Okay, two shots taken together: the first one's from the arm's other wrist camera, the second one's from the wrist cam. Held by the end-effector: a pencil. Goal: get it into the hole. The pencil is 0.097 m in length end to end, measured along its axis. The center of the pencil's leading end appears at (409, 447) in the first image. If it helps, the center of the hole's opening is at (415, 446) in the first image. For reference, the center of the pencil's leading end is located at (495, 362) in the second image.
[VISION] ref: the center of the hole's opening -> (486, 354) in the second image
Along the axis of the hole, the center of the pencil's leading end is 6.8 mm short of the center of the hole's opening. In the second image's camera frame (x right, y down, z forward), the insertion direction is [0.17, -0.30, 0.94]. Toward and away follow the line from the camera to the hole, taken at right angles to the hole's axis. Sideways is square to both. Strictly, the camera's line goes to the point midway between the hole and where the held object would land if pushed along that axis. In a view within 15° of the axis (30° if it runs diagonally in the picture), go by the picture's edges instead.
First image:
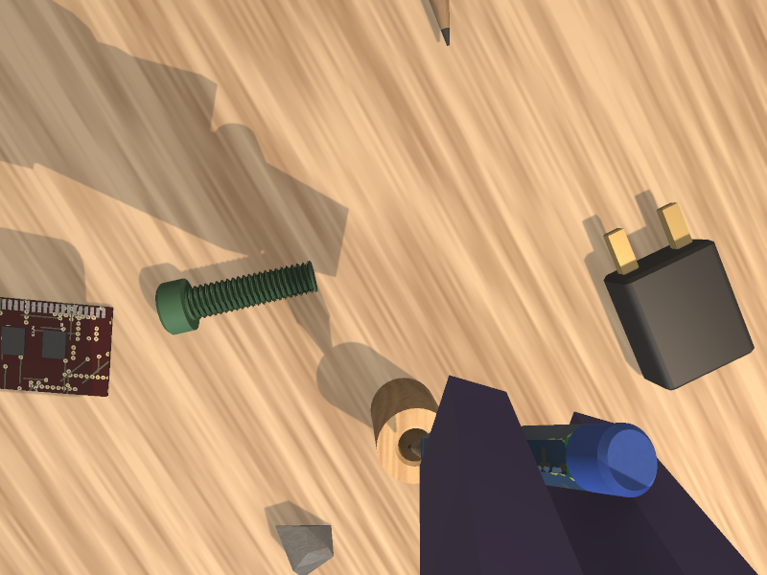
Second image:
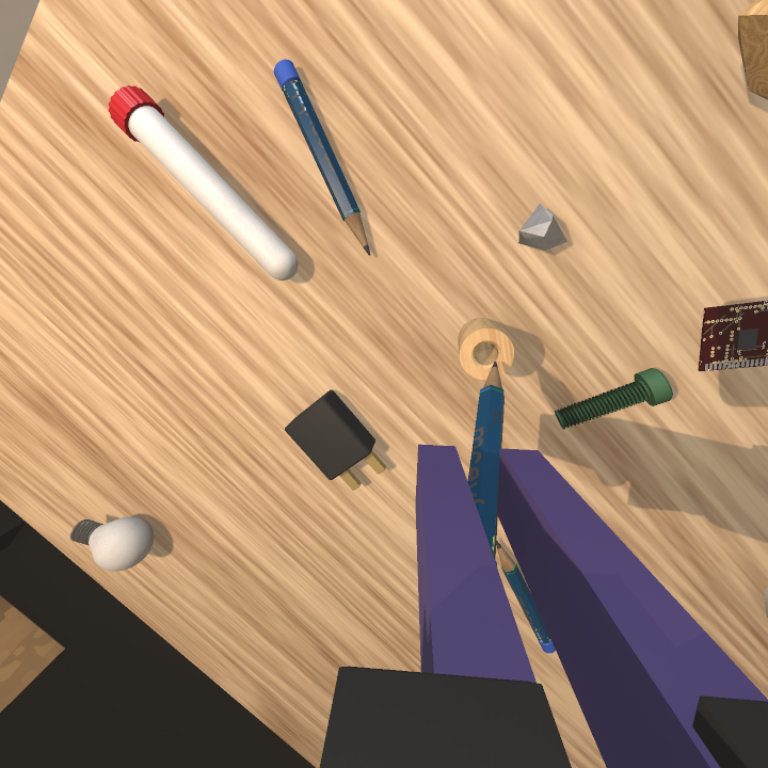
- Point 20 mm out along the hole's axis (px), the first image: (425, 473)
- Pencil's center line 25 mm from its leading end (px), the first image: (441, 448)
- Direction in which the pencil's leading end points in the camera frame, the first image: [-0.29, 0.24, 0.92]
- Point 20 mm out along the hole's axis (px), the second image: (491, 365)
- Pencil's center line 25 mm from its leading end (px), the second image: (491, 399)
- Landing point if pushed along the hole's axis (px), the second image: (493, 358)
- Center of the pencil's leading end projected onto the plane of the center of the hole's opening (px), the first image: (406, 438)
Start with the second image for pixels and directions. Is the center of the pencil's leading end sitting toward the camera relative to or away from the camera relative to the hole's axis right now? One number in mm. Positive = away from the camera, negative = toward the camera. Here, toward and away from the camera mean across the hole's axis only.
3
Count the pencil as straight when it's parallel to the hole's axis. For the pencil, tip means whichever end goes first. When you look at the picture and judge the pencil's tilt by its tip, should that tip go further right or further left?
The tip should go further left.
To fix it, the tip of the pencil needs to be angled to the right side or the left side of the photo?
It needs to be angled to the left side.
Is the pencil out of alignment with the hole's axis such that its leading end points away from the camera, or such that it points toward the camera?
Toward
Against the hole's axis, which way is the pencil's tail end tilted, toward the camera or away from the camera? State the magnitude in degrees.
17° away
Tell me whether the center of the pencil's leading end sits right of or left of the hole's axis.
Right
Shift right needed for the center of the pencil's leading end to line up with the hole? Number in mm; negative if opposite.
-2
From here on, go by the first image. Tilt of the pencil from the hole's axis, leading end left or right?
Left
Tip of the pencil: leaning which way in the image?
Left
